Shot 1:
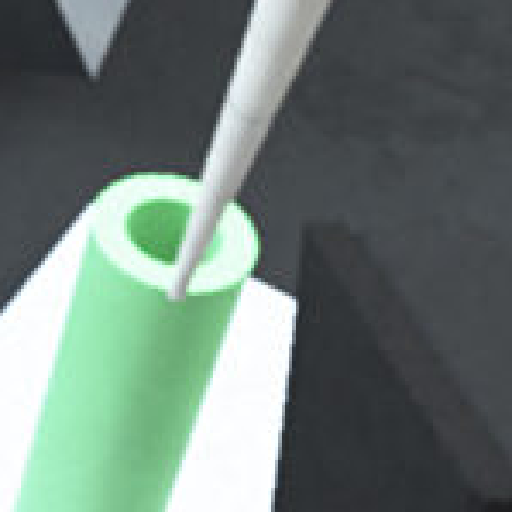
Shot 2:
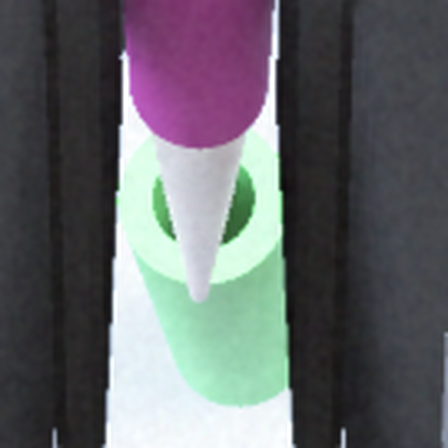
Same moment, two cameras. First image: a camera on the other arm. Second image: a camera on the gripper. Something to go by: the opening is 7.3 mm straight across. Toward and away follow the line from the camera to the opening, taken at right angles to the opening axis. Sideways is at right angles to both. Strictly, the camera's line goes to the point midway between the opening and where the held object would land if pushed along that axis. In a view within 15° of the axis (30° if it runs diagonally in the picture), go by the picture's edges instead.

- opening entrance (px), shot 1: (173, 232)
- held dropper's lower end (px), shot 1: (176, 295)
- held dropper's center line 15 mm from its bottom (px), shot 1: (238, 137)
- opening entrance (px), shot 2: (203, 198)
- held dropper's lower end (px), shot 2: (199, 293)
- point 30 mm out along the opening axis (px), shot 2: (172, 76)
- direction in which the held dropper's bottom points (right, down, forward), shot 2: [0.00, 0.47, 0.88]
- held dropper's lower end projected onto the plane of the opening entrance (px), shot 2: (199, 293)
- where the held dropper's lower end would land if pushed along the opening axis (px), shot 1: (175, 296)
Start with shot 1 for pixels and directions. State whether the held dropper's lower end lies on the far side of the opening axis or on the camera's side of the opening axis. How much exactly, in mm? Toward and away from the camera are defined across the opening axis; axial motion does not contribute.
7 mm to the camera's side
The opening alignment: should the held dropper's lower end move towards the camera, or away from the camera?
away
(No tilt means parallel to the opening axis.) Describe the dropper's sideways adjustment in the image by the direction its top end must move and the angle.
Left, 3°
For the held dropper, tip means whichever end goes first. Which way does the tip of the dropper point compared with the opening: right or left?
Left
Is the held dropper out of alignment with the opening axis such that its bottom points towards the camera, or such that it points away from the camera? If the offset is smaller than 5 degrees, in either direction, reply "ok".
ok
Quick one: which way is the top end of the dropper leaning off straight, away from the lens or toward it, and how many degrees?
Away from the lens, 3°
